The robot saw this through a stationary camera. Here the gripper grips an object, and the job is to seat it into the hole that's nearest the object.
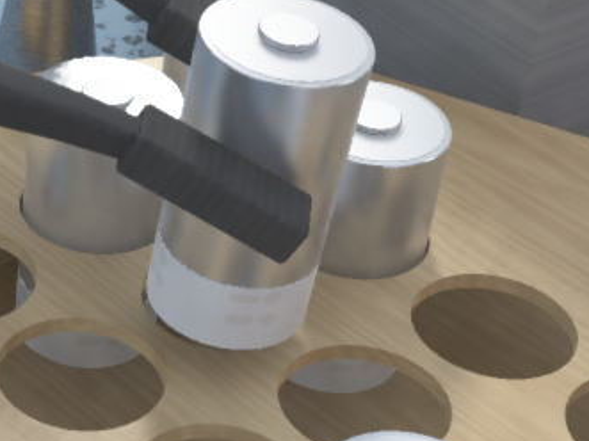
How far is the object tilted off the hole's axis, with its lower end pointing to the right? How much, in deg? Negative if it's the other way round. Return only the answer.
-3
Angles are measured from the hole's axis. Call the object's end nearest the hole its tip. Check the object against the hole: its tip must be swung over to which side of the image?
Right
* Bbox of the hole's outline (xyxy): [141, 248, 304, 351]
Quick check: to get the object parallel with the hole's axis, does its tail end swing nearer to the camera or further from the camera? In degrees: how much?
0 degrees
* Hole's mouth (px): (222, 298)
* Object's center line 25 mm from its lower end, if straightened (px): (245, 172)
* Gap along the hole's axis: 5 mm
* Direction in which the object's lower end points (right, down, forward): [-0.09, 0.77, 0.63]
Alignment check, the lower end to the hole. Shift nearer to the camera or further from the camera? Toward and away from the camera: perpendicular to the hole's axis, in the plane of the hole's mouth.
Further
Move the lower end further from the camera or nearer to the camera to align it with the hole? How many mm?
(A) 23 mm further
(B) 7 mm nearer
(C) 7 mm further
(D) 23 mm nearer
C
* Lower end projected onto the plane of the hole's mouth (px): (221, 323)
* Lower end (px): (225, 298)
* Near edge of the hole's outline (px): (214, 350)
